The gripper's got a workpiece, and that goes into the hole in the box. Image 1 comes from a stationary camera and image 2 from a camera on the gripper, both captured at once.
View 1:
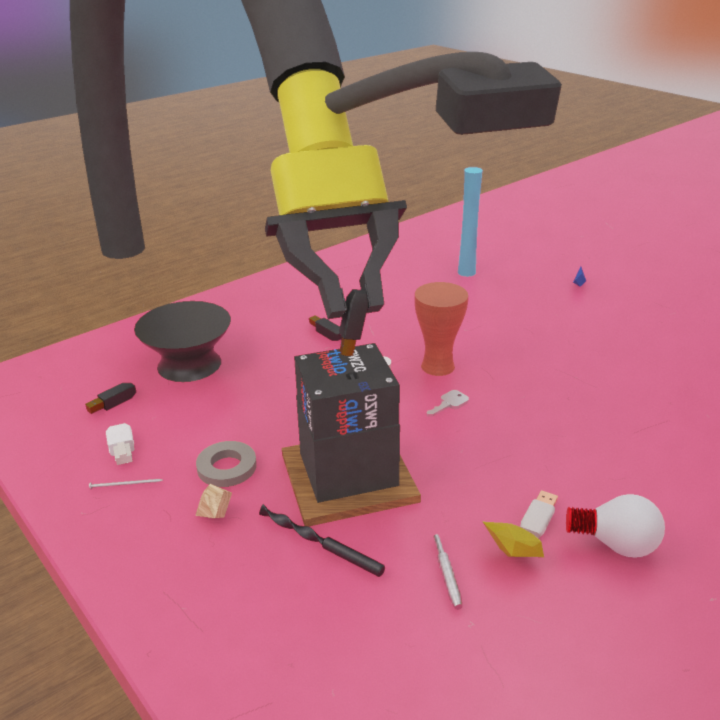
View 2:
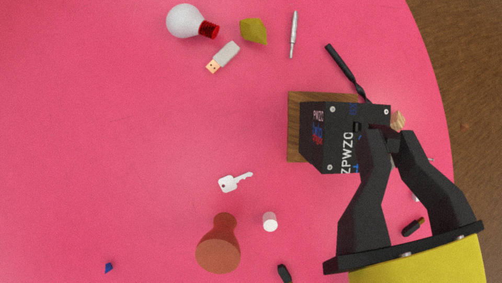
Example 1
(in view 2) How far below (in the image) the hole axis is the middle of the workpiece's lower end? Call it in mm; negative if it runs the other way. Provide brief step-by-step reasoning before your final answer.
Tip at (373,129), hole at (357,127)
Gap along the axis ≈ 17.9 mm
Pushed straight in, it lands at (361,127)
Its miss has a component of 1.0 px toward the top of the picture
Scale that way ≈ 1.34 px/mm
Offset = 1.0 / 1.34 = 0.7 mm
Answer: -0.7
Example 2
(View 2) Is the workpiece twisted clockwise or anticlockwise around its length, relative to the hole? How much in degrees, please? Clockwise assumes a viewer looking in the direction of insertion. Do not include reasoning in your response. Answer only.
0°
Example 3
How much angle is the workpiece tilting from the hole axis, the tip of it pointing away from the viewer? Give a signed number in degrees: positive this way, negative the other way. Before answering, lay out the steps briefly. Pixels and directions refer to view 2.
Tip at (373,129)
30 mm back along its center line: (386,140)
If it were straight, that would be at (398,135)
The difference has a component of 9.6 px toward the viewer
At about 1.37 px/mm, that's 9.6 / 1.37 = 7.0 mm
Its rear end leans asin(7.0 / 30) = 13° that way, so its tip points away from the viewer
Answer: 13
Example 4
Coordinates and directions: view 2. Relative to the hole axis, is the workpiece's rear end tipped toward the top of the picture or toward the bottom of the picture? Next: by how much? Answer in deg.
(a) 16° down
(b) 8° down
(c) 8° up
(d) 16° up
b
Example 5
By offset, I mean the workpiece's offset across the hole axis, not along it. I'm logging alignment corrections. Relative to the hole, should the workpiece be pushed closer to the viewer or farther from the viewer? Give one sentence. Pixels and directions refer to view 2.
It should be pushed closer to the viewer.
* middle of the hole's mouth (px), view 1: (352,376)
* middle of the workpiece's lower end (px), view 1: (345,353)
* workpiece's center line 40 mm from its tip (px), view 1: (358,294)
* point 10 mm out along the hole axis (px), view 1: (351,363)
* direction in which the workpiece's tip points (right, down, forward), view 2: [0.25, -0.24, 0.94]
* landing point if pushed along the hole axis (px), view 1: (346,377)
